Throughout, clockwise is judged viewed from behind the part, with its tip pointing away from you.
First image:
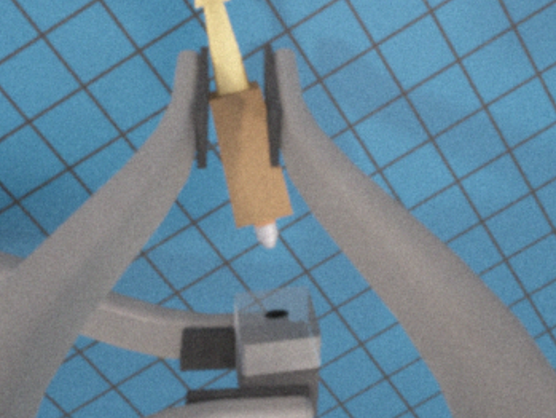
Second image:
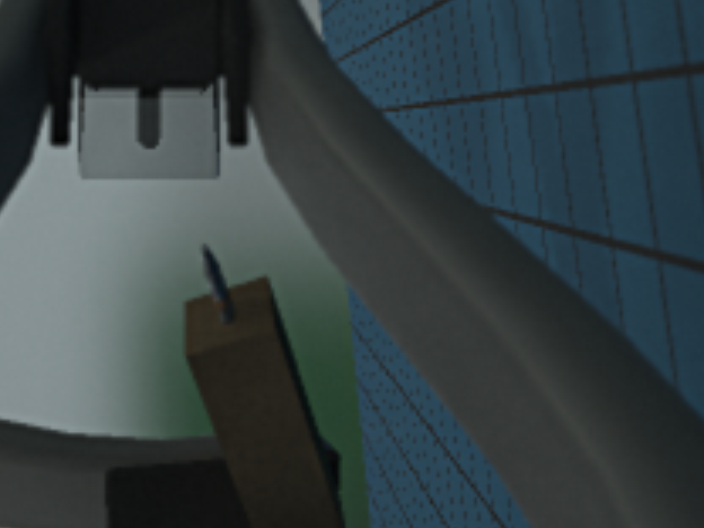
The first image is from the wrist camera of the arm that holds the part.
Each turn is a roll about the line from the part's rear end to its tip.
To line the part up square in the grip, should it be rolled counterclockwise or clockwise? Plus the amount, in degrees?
clockwise, 4°
